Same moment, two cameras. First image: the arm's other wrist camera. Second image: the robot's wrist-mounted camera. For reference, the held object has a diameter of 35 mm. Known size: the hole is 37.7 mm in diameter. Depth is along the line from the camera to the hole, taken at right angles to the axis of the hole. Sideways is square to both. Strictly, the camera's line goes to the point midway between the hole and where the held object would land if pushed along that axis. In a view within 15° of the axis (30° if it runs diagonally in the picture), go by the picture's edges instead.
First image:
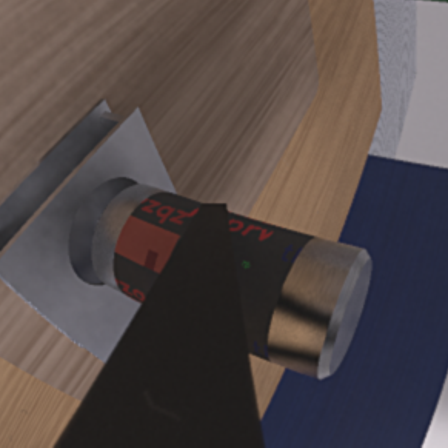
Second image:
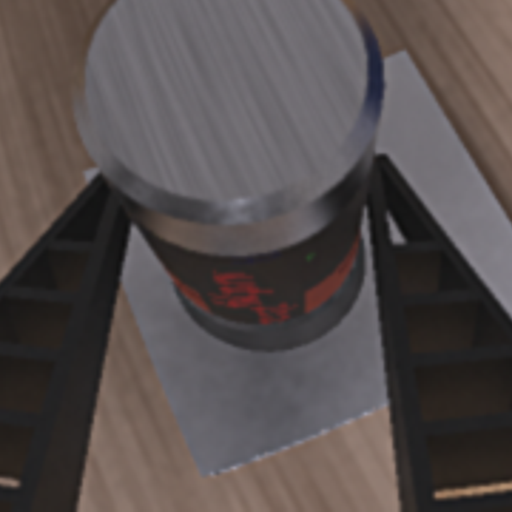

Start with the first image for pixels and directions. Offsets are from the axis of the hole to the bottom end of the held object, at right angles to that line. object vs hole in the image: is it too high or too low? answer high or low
high

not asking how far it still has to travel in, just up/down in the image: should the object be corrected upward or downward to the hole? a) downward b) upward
a

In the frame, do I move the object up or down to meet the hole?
down
